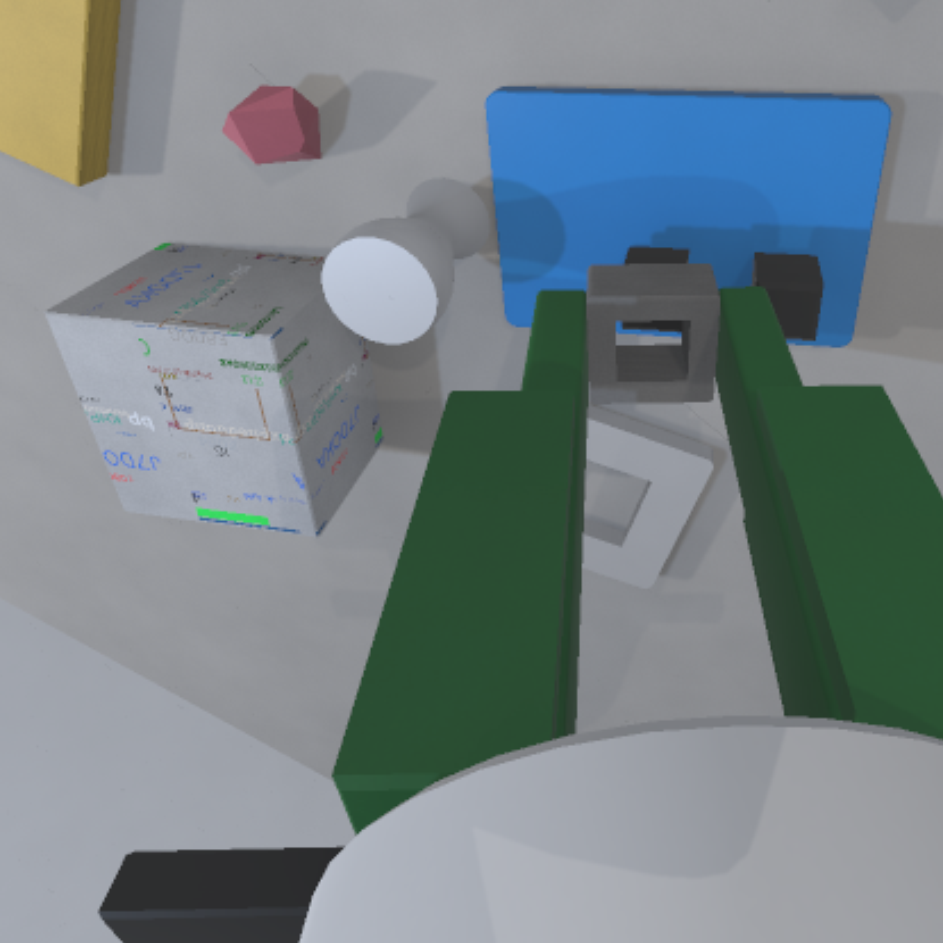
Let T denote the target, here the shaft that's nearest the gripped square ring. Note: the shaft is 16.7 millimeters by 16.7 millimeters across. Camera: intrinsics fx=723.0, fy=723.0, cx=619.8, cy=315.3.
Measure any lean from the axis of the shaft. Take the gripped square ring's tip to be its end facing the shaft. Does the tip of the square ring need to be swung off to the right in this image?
Yes.
